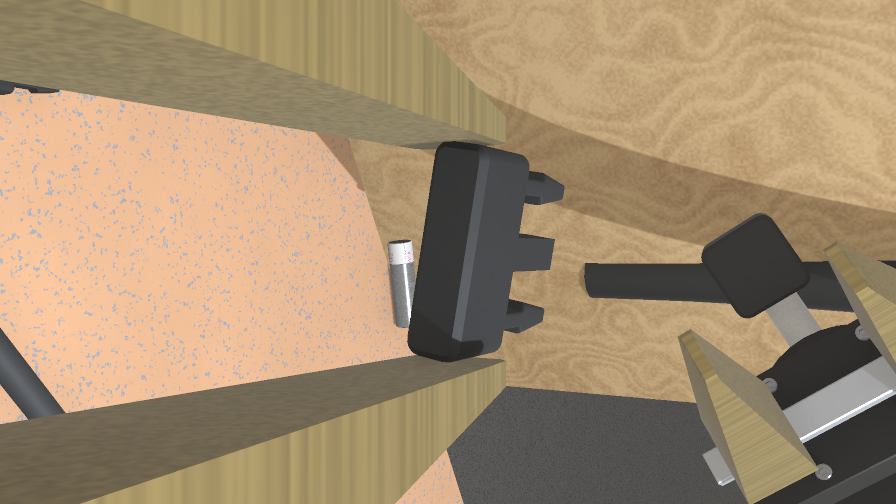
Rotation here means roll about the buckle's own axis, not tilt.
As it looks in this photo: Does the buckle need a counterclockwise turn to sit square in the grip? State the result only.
yes
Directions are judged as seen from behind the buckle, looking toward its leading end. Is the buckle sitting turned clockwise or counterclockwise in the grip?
clockwise
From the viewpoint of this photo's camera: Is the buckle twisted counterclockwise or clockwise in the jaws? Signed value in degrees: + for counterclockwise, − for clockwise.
-10
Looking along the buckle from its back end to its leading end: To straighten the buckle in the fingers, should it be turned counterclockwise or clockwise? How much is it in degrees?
counterclockwise, 10 degrees
